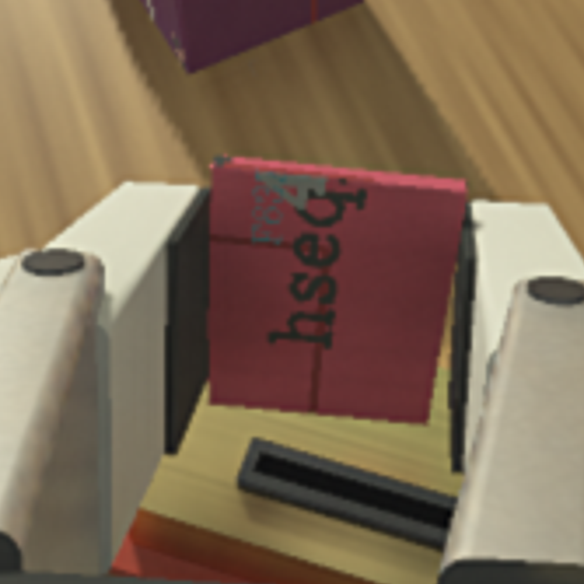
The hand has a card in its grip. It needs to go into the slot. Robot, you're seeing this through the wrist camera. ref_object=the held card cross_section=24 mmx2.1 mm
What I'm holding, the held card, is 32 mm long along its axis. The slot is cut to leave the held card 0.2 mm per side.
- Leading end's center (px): (318, 409)
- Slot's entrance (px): (357, 491)
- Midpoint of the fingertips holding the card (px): (331, 291)
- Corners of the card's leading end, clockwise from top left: (210, 391), (428, 412), (427, 427), (207, 406)
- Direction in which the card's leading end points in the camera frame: [-0.10, 0.83, 0.55]
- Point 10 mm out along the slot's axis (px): (356, 457)
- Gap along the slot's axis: 10.7 mm
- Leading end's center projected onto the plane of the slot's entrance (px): (321, 448)
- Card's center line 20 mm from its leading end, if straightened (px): (312, 320)
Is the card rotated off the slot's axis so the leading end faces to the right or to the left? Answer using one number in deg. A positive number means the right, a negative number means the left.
-6
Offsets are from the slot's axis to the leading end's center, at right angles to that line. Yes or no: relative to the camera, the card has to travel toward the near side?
Yes
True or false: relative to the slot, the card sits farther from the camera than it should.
True
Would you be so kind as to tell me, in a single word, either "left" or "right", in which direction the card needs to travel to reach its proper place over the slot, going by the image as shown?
right
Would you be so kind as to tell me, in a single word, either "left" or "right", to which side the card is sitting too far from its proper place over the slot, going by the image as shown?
left
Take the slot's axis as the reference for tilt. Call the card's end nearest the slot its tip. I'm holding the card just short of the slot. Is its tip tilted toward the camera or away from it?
Toward the camera.
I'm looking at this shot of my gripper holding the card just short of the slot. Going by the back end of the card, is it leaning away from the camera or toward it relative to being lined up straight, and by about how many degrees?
Away from the camera, 18°
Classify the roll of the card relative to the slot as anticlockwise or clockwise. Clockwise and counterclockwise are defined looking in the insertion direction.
Anticlockwise
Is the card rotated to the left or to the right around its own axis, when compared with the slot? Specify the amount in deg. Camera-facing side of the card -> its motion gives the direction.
13° right
